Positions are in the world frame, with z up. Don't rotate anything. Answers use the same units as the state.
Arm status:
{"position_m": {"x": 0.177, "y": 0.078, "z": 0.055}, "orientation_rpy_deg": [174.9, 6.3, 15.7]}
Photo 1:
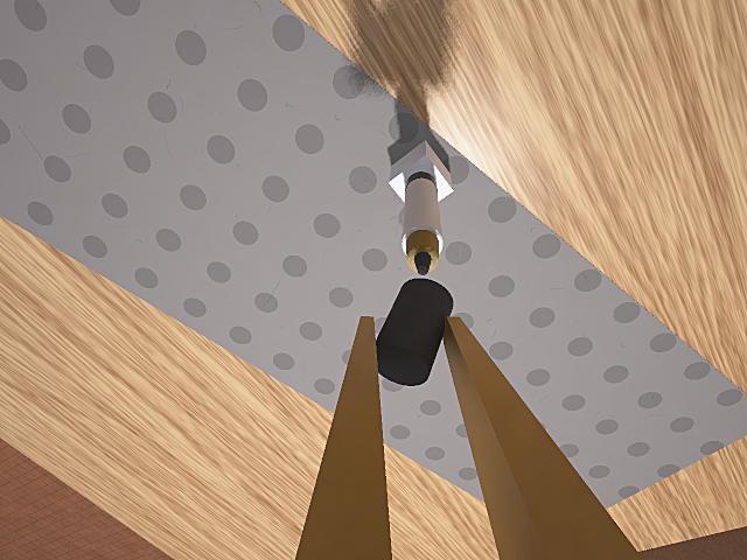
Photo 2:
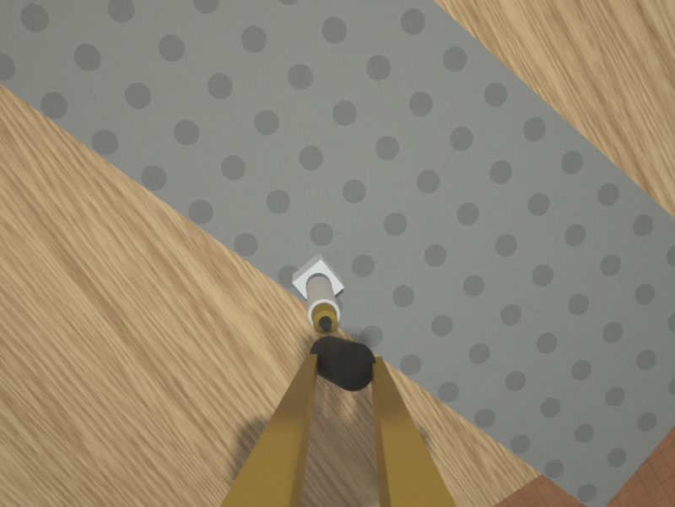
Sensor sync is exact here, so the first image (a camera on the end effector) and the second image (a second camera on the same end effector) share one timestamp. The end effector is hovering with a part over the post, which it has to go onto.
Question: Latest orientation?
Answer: [174.9, 6.3, 15.7]
